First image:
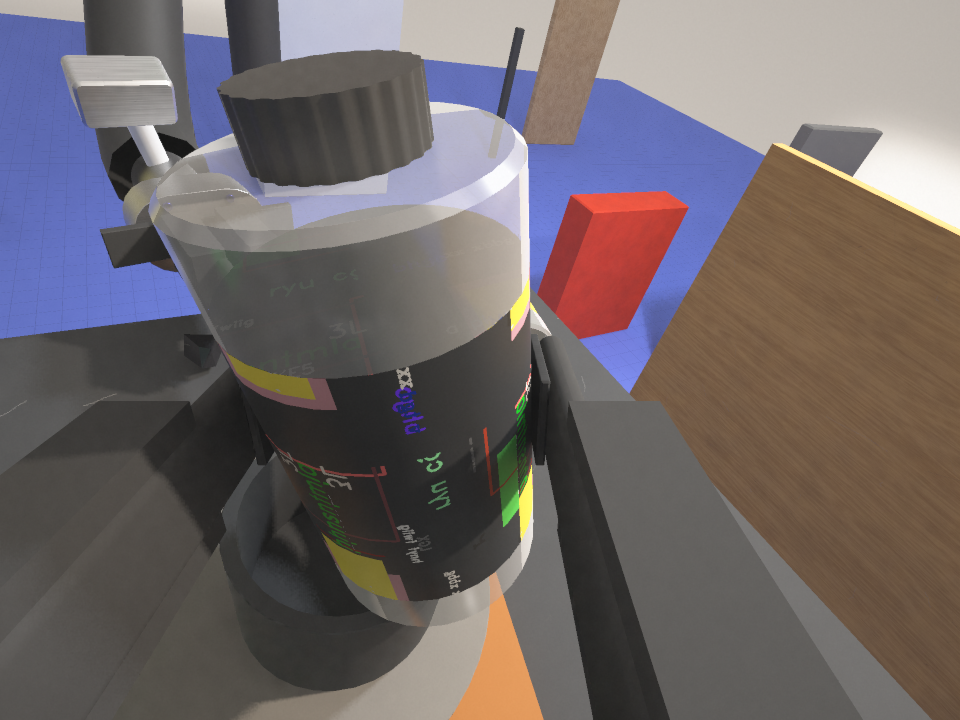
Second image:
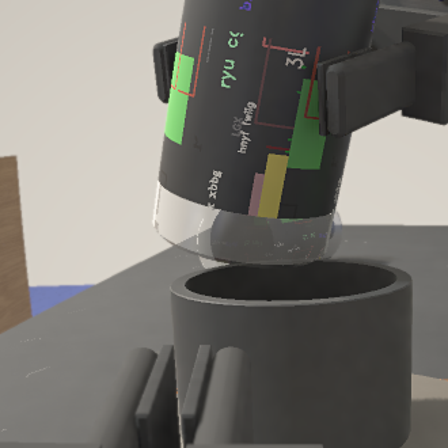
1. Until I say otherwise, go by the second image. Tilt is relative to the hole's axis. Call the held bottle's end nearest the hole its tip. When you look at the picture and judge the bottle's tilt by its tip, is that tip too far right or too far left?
The tip is too far left.
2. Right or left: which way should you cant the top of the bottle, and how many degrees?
Left, 12 degrees
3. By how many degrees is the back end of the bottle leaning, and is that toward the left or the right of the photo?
12°, toward the right.
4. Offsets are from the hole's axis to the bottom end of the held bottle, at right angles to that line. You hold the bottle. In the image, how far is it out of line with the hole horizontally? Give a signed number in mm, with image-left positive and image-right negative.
+17.1 mm
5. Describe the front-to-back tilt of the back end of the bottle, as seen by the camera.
Leaning toward the camera
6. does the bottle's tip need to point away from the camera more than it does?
no
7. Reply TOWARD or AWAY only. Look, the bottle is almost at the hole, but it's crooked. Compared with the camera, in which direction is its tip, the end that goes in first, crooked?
AWAY
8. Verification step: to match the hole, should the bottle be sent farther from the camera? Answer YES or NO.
NO
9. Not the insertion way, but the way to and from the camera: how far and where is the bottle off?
26.2 mm too far from the camera
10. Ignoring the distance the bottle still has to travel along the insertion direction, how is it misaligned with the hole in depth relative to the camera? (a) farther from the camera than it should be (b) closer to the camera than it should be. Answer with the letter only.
a
